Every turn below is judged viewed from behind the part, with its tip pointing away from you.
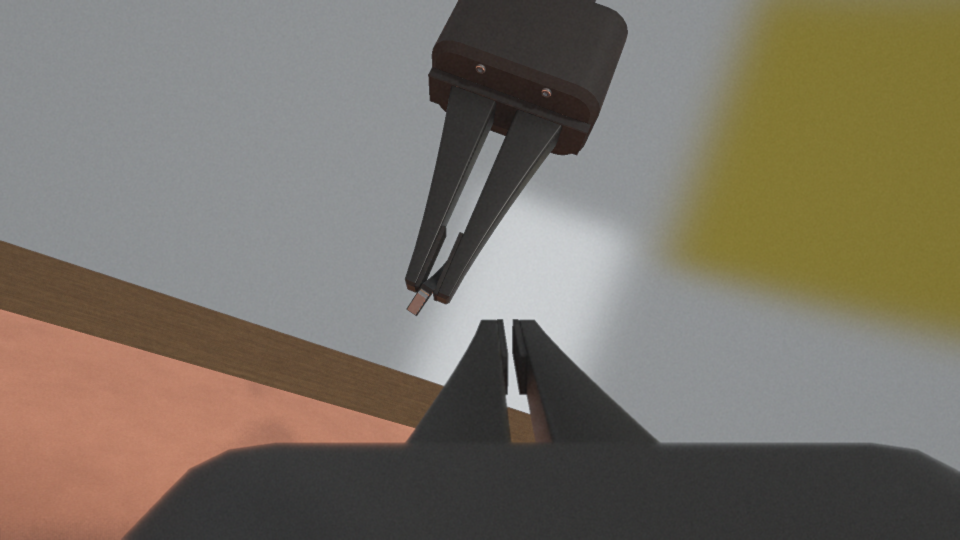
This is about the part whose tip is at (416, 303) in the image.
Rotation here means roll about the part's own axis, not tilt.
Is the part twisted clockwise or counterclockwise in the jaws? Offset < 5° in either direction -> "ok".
counterclockwise
